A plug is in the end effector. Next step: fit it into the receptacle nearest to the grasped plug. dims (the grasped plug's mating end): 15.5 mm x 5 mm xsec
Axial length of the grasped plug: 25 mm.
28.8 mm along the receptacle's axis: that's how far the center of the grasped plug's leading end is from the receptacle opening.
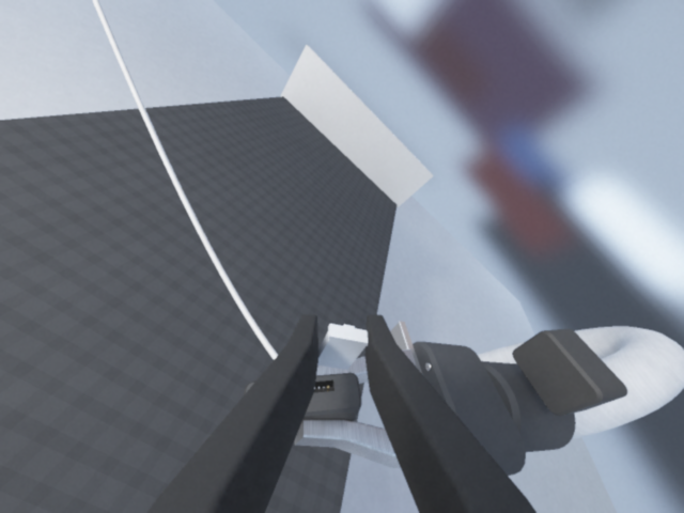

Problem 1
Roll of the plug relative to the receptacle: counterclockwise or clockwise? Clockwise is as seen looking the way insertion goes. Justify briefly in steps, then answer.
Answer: Across its leading end, its midline runs from (315, 359) to (347, 364)
Matched to the receptacle, that would run from (315, 361) to (347, 362)
So it's rolled about 7° clockwise
=> clockwise

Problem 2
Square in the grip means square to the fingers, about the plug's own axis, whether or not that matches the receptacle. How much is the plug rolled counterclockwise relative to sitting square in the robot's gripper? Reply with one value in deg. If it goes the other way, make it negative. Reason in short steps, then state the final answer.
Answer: Across its leading end, its midline runs from (315, 359) to (347, 364)
Square in the fingers, that would run from (315, 359) to (347, 364)
So it's rolled about 0°
=> 0

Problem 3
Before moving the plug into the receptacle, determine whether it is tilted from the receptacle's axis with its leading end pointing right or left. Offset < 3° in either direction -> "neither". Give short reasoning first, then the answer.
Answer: Leading end at (331, 362)
20 mm back along its center line: (345, 340)
If it were straight, that would be at (333, 340)
The difference has a component of 12.6 px right
At about 2.44 px/mm, that's 12.6 / 2.44 = 5.2 mm
Its rear end leans asin(5.2 / 20) = 15° that way, so its leading end points left
=> left

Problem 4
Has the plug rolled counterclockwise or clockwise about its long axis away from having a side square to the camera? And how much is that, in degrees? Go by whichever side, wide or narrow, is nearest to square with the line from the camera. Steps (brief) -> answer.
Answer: Across its leading end, its midline runs from (315, 359) to (347, 364)
Square to the camera, that would run from (318, 351) to (345, 372)
So it's rolled about 30° counterclockwise
=> counterclockwise, 30°

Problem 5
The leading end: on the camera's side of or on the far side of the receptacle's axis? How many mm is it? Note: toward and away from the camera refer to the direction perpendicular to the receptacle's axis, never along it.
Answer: far side, 0.7 mm

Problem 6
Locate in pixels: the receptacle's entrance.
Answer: (319, 386)

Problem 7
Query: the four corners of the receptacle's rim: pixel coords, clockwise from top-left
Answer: (304, 382), (333, 379), (334, 390), (304, 393)

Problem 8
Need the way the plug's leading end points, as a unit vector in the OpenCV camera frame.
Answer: [-0.32, 0.72, 0.61]
